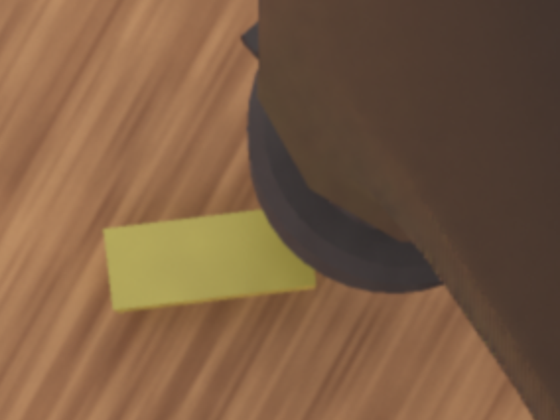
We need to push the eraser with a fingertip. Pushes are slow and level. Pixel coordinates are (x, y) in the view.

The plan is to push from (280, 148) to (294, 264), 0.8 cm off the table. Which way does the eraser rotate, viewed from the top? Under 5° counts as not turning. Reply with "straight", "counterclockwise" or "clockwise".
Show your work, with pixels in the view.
In the view, it goes mostly down.
The center of mass is at (210, 259).
The push's line passes right of the center of mass.
Pushing down, right of the center of mass, turns it clockwise.
Answer: clockwise
